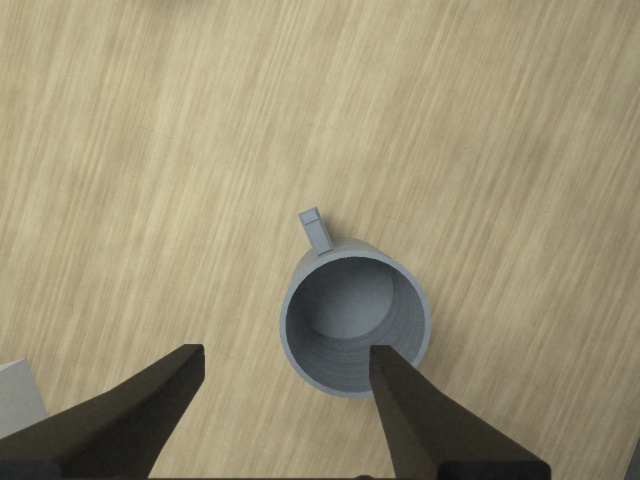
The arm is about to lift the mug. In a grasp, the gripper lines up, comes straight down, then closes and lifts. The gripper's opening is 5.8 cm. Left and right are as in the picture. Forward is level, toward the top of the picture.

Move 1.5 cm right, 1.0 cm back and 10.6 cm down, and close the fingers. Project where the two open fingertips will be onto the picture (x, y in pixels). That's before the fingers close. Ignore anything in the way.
[278, 305] and [366, 305]

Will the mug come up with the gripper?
Yes
